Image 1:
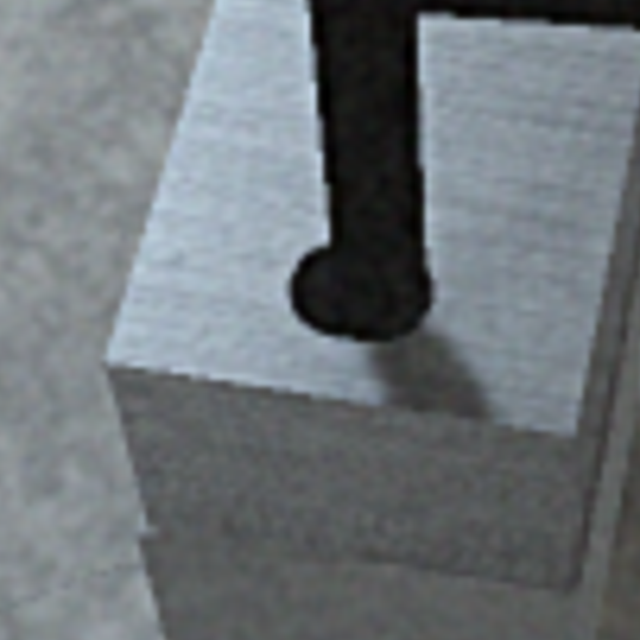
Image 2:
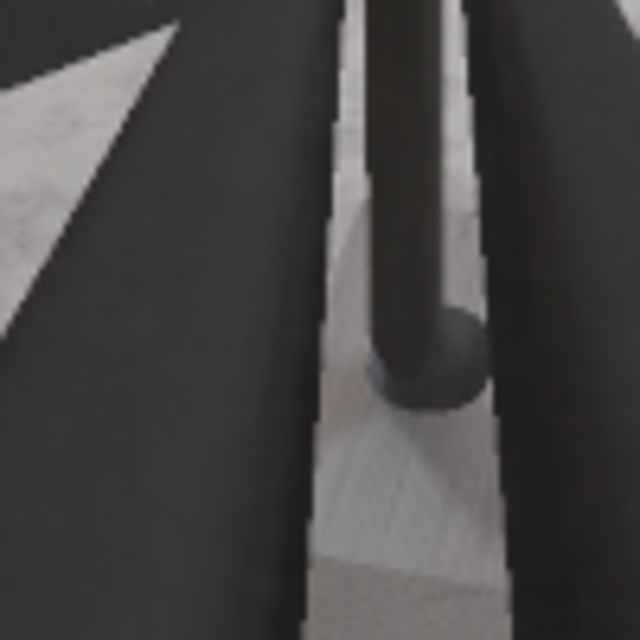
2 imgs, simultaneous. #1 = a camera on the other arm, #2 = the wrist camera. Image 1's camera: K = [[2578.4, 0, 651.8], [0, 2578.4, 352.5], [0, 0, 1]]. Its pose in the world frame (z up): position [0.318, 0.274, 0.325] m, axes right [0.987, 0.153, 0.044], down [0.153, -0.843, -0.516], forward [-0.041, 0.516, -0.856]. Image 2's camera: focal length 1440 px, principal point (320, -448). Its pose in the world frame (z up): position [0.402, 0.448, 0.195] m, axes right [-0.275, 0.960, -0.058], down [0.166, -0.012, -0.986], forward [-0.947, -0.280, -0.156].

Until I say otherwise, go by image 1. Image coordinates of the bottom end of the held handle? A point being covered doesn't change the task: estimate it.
(381, 301)
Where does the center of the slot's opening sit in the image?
(361, 290)
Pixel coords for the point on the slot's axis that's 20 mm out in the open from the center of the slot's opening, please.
(350, 183)
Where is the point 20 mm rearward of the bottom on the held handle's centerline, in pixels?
(374, 187)
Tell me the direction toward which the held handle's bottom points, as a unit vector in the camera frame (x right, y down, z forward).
[-0.05, 0.55, 0.83]
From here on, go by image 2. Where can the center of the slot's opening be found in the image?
(431, 355)
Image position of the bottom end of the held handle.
(408, 359)
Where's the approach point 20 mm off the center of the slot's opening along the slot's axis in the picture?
(422, 173)
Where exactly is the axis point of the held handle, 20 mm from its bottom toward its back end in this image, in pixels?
(405, 175)
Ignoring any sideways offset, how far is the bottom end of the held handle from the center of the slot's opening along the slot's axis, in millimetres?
1.4 mm
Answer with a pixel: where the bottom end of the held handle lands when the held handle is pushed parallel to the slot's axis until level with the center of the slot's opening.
(408, 372)
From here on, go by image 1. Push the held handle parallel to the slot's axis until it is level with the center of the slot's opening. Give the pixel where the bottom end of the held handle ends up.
(382, 308)
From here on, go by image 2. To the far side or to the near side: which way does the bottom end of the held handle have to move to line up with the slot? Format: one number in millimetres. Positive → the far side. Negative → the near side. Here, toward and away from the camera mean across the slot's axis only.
2.2
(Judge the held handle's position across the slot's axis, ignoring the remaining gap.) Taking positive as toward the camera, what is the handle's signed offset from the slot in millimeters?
+2.2 mm
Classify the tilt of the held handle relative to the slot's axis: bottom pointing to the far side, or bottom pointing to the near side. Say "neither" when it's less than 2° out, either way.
neither
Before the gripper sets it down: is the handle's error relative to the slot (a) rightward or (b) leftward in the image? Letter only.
b
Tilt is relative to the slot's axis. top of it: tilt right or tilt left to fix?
left
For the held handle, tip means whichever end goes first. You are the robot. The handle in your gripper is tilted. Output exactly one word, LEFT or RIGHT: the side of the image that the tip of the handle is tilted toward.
LEFT
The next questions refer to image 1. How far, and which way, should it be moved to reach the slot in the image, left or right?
2.1 mm left
